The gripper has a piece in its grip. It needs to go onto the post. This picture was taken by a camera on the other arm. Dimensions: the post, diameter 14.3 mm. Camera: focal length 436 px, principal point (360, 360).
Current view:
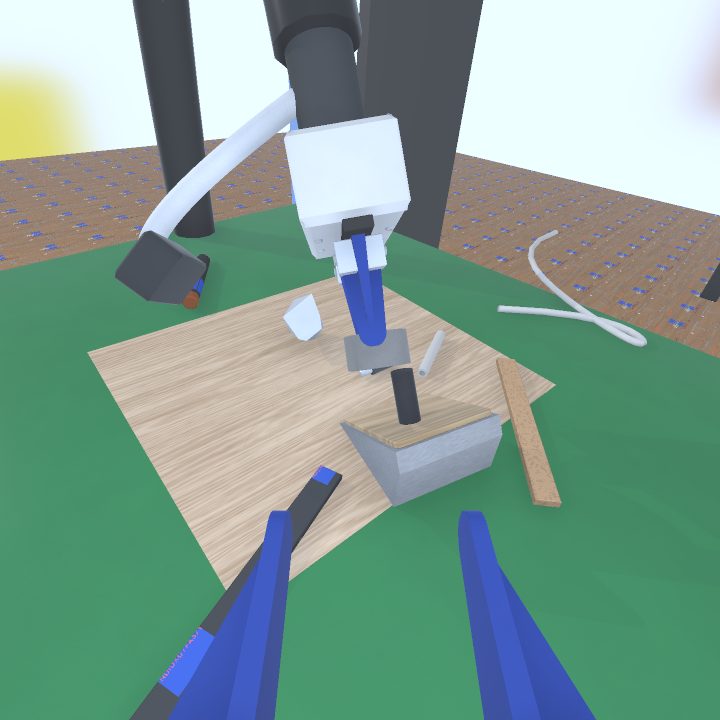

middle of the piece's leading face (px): (379, 367)
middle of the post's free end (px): (401, 370)
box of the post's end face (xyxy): [390, 367, 412, 373]
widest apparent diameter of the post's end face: 23 px
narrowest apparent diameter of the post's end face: 4 px
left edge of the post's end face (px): (390, 372)
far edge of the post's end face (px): (400, 368)
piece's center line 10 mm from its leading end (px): (377, 351)
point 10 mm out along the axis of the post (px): (398, 355)
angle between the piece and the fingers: 6 degrees
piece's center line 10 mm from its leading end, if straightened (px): (376, 351)
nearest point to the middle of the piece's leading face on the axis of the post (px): (400, 363)
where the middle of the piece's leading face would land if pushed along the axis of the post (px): (380, 374)
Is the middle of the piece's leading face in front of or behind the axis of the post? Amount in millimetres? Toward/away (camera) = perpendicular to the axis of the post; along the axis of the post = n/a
Hard to tell from this view: somewhere between 5 mm in front and 9 mm behind. A closer look or another angle would help.
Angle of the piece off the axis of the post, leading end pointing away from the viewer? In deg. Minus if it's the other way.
-9
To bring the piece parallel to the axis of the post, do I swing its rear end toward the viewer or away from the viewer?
toward
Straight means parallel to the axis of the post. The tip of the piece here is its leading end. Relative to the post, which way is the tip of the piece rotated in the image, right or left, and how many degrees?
Left, 2 degrees
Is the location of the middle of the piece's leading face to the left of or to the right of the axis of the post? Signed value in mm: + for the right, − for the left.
-13
